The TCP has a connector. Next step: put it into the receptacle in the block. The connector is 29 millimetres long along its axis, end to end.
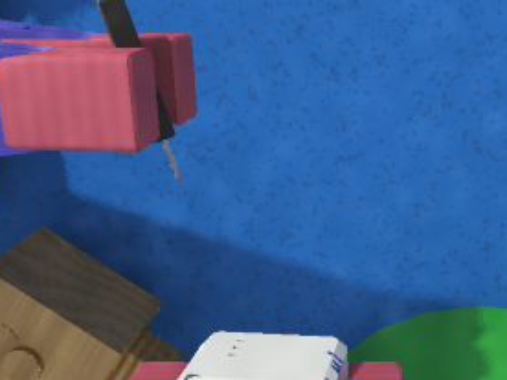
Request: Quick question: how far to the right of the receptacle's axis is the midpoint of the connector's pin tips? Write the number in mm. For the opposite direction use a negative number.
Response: -7

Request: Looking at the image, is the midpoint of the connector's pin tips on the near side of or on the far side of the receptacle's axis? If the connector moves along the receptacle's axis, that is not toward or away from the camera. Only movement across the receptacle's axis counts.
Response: far side

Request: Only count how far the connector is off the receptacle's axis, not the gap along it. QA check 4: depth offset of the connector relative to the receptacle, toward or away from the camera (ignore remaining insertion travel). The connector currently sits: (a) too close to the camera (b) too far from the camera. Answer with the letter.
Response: b

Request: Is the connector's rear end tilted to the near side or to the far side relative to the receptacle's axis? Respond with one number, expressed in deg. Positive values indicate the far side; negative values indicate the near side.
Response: -1.3

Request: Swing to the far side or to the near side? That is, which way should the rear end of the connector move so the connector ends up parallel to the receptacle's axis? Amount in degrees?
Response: 1.3 degrees to the far side

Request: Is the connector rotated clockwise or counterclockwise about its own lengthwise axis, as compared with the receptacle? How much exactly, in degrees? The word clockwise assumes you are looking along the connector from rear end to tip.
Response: 27.4 degrees counterclockwise

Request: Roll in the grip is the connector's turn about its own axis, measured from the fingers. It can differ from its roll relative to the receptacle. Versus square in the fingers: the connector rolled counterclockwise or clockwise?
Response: counterclockwise

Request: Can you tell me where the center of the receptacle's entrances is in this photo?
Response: [236, 346]

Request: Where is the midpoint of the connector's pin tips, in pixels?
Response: [178, 178]

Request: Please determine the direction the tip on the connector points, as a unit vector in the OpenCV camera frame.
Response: [0.28, 0.88, 0.38]

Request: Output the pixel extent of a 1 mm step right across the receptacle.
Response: 6.3

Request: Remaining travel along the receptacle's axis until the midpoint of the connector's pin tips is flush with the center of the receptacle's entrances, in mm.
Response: 26 mm

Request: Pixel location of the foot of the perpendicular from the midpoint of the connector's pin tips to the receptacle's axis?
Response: [226, 189]

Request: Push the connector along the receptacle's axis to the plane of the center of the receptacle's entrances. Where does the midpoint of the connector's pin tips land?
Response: [191, 330]
